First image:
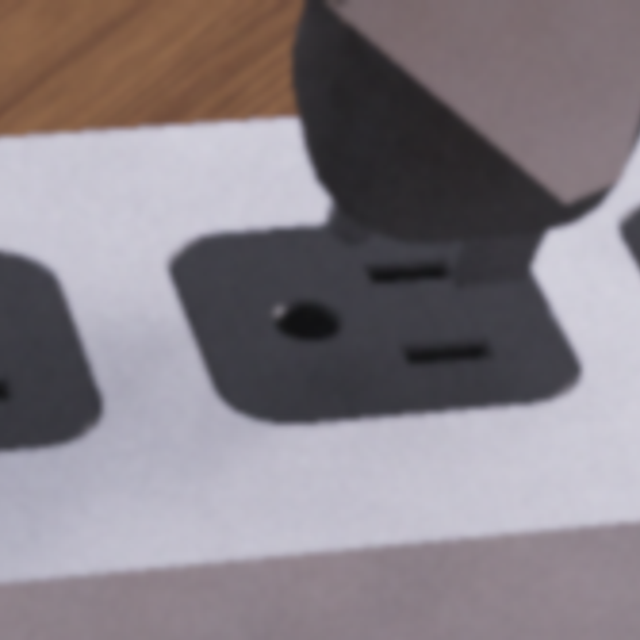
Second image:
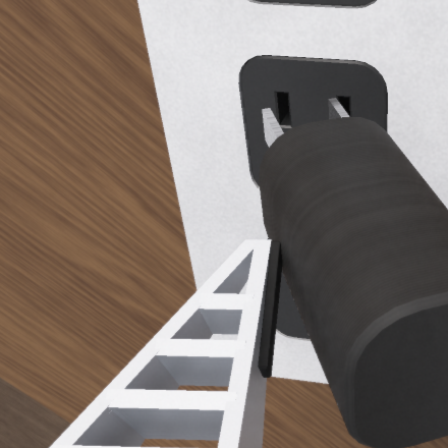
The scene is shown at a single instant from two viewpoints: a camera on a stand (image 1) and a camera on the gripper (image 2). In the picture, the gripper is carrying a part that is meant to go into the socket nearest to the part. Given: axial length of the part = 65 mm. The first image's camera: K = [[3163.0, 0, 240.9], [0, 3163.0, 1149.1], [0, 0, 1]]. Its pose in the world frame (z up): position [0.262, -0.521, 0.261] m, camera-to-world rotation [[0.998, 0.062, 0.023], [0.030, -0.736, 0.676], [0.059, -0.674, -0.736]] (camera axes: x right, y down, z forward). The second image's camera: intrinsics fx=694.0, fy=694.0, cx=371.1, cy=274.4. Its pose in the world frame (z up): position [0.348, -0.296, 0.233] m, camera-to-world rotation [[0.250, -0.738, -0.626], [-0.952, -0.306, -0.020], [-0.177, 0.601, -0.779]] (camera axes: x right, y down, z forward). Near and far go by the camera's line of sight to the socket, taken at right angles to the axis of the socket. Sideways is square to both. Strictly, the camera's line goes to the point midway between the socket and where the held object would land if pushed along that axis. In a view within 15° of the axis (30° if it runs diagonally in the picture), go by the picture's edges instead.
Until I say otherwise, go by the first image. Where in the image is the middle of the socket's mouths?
(371, 315)
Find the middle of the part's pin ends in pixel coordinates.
(417, 216)
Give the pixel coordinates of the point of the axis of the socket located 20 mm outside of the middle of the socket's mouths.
(393, 107)
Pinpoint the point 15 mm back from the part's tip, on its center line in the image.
(451, 123)
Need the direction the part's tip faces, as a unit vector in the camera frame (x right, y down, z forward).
[-0.14, 0.22, 0.97]
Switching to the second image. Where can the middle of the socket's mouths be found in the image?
(314, 135)
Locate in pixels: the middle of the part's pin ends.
(301, 142)
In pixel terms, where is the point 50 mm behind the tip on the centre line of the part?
(395, 304)
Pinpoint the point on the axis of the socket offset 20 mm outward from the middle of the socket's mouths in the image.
(288, 183)
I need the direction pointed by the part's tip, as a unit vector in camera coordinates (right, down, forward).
[-0.34, -0.60, 0.73]
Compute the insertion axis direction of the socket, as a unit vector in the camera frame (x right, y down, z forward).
[0.18, -0.60, 0.78]
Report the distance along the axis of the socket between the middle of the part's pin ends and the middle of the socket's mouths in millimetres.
9.5 mm
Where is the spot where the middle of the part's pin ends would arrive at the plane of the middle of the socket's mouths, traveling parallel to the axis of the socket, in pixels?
(313, 121)
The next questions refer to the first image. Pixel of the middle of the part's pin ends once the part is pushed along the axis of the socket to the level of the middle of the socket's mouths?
(406, 312)
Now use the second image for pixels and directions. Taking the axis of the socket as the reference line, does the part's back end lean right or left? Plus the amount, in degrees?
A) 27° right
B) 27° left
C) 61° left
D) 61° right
A
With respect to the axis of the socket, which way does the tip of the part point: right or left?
left
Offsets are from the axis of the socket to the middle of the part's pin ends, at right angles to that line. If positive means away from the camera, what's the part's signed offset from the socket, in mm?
-2.7 mm
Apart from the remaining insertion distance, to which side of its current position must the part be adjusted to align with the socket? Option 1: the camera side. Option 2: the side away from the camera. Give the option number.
2
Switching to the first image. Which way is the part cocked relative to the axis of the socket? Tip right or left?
left
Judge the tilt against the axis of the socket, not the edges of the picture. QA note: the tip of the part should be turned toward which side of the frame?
Right
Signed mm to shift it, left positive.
3.0 mm
